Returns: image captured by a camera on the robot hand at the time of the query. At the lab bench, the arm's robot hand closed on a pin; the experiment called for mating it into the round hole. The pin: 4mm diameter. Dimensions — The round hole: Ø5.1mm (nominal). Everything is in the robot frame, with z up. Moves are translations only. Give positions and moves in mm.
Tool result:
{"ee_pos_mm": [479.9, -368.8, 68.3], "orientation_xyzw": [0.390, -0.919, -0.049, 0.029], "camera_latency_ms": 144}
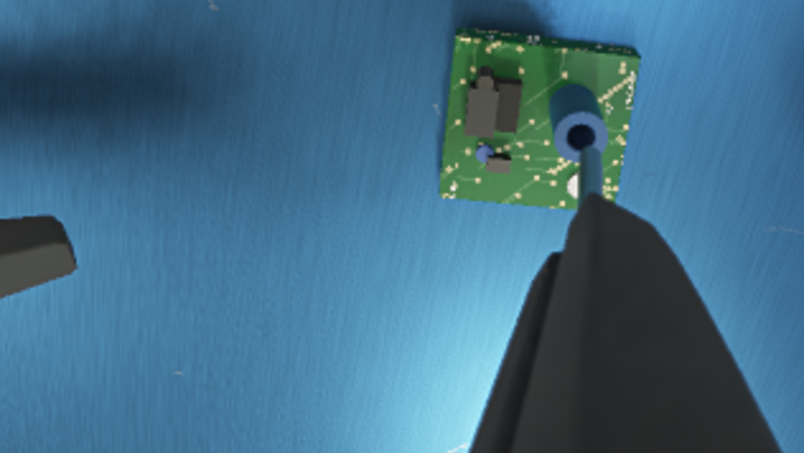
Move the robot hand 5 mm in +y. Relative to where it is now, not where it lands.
[0.0, 5.0, 0.0]

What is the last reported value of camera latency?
144 ms
